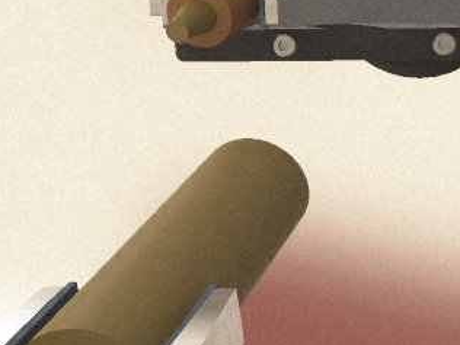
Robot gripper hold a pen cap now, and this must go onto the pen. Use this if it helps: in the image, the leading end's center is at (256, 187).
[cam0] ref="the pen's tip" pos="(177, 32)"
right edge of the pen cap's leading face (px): (309, 188)
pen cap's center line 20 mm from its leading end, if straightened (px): (198, 258)
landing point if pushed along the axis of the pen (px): (260, 181)
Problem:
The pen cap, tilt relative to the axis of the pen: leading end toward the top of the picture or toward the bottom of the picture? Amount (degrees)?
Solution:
0.1° down
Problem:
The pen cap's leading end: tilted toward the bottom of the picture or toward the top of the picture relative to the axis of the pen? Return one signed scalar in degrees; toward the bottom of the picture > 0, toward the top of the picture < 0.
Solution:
0.1
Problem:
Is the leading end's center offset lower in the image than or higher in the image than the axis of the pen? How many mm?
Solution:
20.8 mm lower
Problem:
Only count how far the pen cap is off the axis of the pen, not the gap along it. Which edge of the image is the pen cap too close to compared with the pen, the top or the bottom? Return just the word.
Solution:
bottom
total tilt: 0.2°
